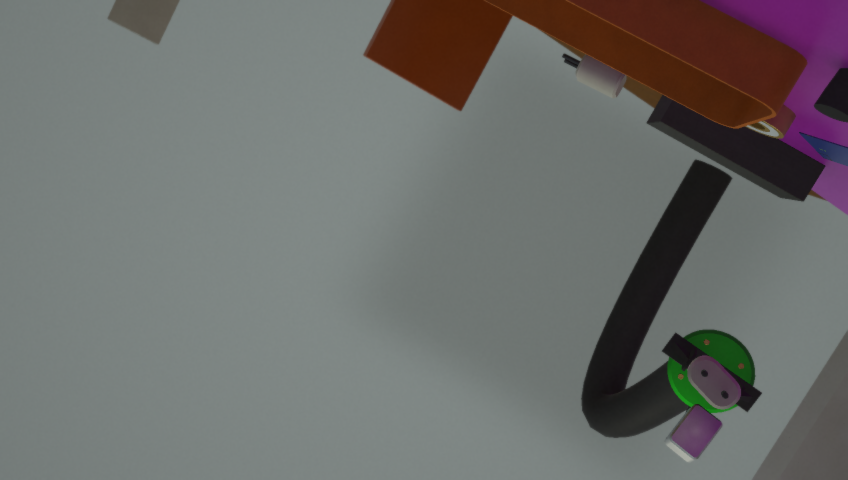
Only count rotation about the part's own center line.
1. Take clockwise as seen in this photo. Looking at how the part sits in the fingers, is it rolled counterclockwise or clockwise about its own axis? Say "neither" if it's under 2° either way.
Clockwise
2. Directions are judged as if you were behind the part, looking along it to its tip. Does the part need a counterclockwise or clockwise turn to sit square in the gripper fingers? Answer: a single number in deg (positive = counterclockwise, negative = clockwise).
-12
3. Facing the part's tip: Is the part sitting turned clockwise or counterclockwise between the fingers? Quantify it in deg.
12° clockwise
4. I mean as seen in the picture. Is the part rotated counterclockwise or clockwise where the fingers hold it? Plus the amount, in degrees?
12° clockwise
